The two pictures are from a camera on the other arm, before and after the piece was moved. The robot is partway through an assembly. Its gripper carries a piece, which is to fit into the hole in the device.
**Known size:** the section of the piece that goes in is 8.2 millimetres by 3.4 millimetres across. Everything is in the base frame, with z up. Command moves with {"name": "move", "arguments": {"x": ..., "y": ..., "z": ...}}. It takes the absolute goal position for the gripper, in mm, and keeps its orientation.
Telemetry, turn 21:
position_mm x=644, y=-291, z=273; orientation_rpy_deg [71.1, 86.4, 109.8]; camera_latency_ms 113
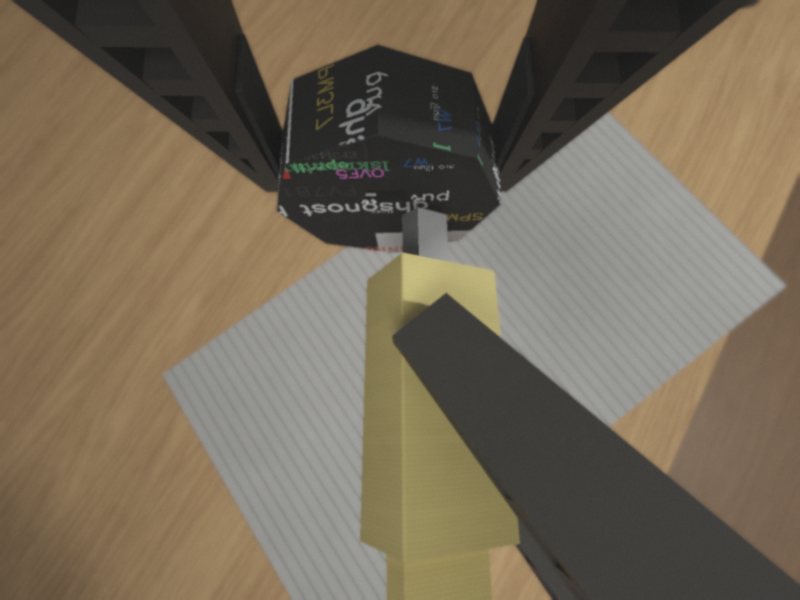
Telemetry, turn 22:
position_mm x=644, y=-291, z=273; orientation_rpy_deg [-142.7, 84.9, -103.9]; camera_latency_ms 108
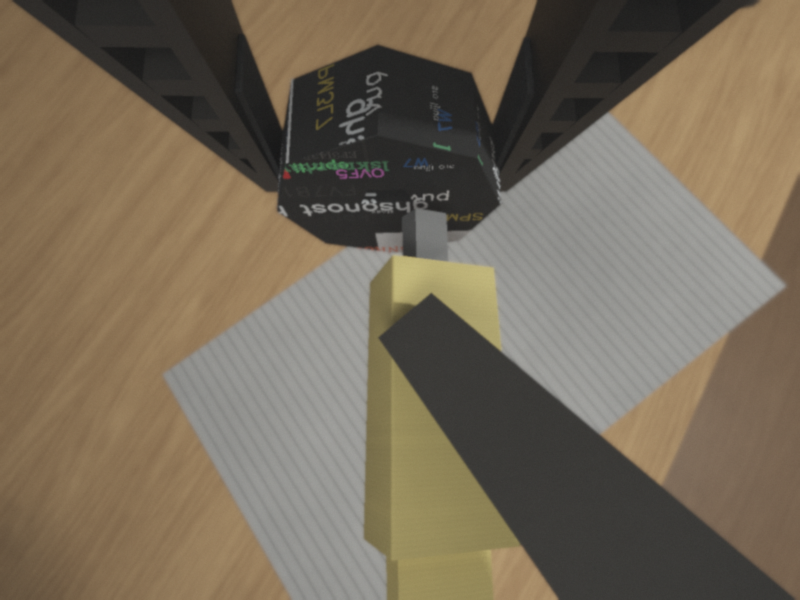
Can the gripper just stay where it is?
{"name": "move", "arguments": {"x": 644, "y": -291, "z": 273}}
